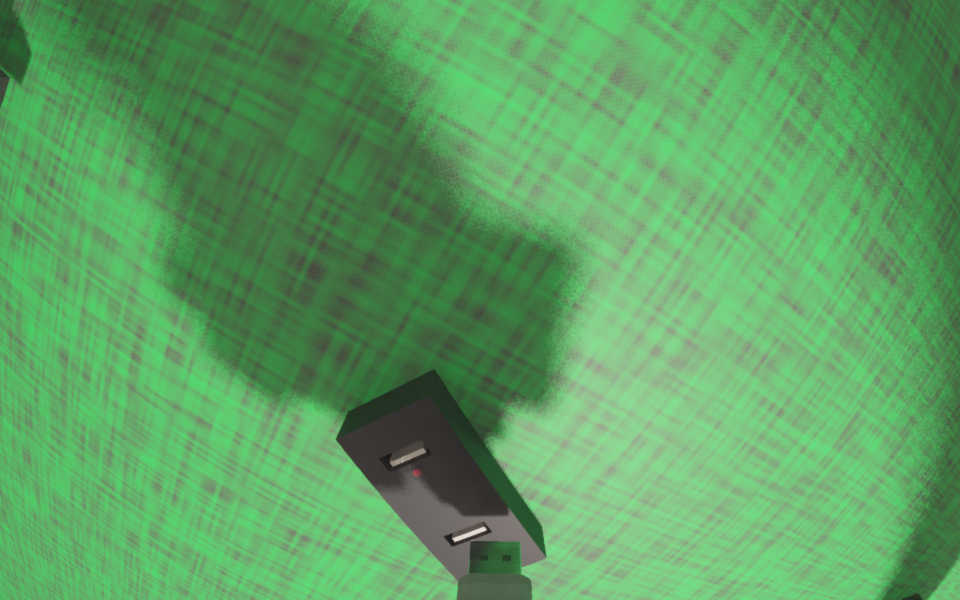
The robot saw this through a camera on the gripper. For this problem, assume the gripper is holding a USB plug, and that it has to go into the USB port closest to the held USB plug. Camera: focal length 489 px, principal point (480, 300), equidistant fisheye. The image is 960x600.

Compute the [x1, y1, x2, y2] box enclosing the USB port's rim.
[442, 521, 492, 546]
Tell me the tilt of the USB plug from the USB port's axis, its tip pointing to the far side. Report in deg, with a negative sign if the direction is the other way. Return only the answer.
-1
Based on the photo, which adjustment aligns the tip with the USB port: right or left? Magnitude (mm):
7.0 mm left
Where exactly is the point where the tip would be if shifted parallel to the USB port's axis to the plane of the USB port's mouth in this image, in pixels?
(494, 522)
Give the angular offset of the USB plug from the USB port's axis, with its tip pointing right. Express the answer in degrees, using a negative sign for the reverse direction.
2
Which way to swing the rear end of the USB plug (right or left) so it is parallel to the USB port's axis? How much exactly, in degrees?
2° right
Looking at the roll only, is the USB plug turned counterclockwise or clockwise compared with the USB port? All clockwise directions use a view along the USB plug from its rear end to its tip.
Clockwise
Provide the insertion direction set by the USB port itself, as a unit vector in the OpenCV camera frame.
[0.00, -0.31, 0.95]
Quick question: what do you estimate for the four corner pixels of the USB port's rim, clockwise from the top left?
(442, 536), (483, 521), (492, 532), (452, 546)
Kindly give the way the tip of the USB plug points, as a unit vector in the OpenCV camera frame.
[0.03, -0.33, 0.94]
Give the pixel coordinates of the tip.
(495, 546)
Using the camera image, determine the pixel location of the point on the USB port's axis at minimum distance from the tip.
(466, 558)
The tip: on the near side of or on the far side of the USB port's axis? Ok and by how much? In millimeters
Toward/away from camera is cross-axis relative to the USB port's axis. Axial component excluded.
4.7 mm to the near side
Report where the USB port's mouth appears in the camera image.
(467, 534)
